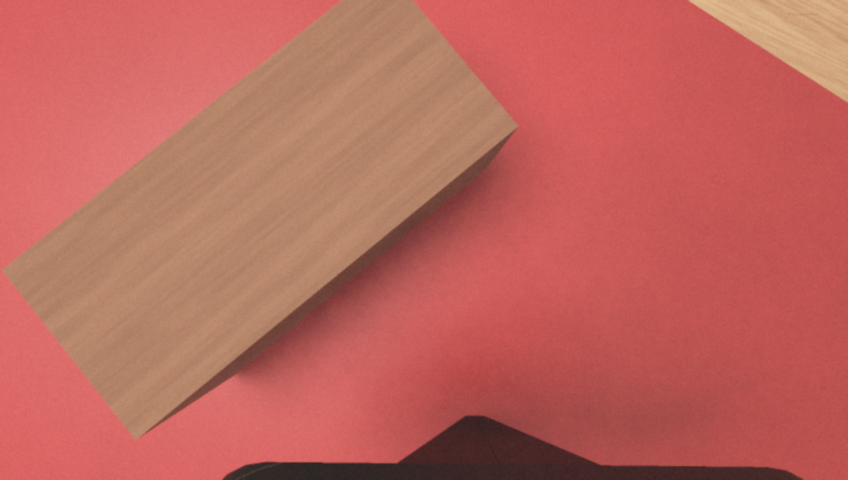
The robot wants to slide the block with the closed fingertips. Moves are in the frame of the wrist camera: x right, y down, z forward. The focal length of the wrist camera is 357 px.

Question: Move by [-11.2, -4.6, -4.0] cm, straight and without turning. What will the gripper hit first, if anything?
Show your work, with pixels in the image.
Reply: Path of the gripper's tip: [474, 421] to [69, 324]
Height above the table: 1.4 cm to 5.5 cm
After 7.5 cm, a finger hits the block at [218, 371].
Answer: The block

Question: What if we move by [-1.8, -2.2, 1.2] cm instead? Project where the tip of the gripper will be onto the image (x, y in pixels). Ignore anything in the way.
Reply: [426, 353]

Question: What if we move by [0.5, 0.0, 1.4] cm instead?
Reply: [483, 404]

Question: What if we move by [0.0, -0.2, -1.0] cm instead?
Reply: [478, 432]

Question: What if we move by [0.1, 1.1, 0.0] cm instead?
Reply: [476, 452]

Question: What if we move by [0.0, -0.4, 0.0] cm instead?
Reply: [474, 412]
